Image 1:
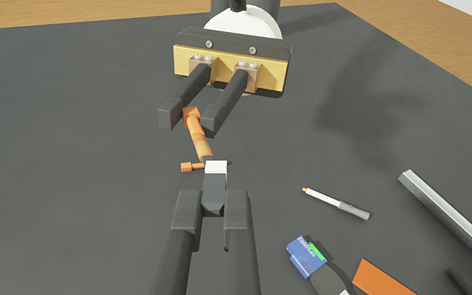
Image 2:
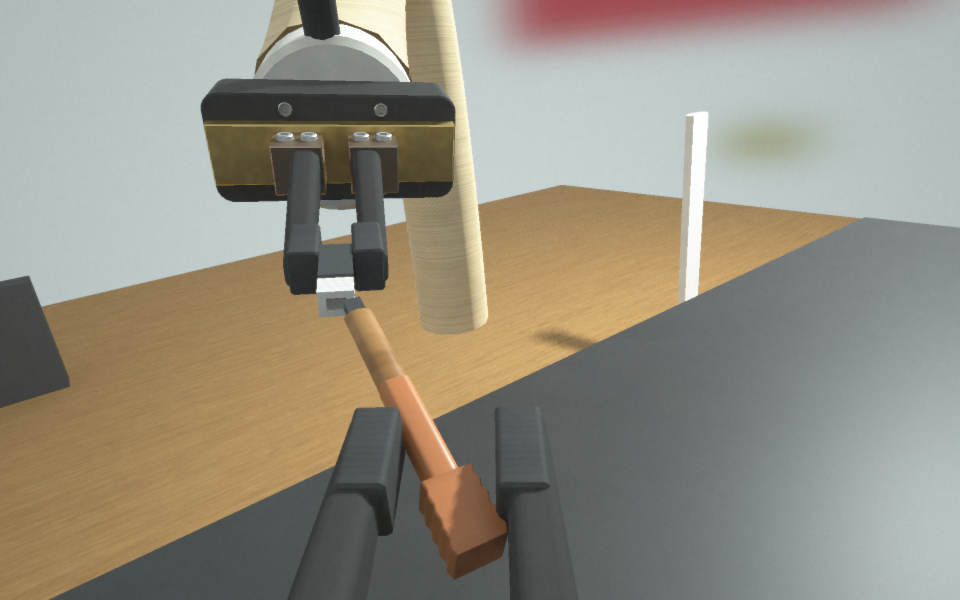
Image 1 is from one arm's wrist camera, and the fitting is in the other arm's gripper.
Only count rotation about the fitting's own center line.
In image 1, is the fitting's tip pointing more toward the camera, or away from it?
toward
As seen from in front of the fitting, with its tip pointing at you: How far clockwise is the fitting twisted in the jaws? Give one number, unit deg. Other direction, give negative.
-7.8
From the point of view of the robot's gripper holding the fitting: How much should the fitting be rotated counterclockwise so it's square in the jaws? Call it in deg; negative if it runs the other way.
7.8
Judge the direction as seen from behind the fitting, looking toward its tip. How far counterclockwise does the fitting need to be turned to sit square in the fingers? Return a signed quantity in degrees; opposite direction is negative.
7.8
